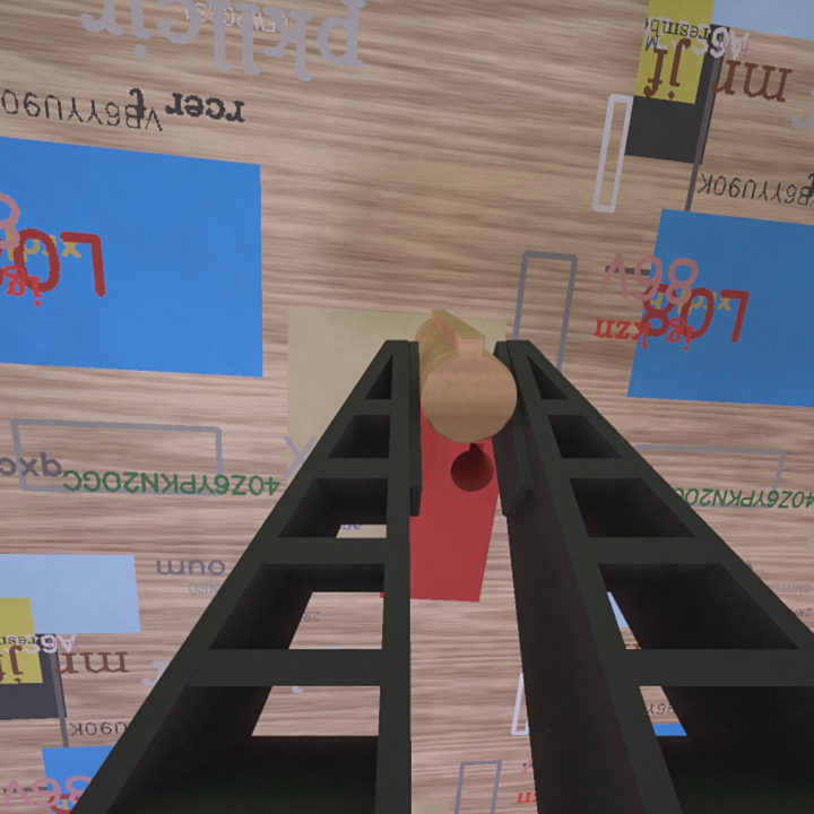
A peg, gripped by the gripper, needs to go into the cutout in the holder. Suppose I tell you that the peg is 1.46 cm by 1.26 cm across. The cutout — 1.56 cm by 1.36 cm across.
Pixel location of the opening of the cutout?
(472, 470)
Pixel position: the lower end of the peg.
(437, 341)
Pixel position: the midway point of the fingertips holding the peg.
(453, 363)
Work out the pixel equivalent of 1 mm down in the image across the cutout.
3.1
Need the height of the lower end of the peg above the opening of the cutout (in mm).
3.7
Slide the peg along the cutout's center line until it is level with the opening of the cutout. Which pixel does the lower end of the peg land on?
(435, 340)
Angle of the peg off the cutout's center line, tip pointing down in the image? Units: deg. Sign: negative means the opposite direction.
-6
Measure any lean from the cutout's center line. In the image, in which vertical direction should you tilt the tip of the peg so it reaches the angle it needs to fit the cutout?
Down
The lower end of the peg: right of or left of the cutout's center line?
left
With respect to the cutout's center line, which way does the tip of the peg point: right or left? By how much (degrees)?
5° right
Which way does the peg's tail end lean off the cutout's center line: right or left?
left
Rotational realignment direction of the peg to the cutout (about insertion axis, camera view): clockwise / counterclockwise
clockwise
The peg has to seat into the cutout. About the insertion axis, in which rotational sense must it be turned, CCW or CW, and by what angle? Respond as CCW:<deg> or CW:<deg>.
CW:7
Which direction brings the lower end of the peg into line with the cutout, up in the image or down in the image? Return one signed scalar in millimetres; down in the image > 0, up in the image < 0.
39.0
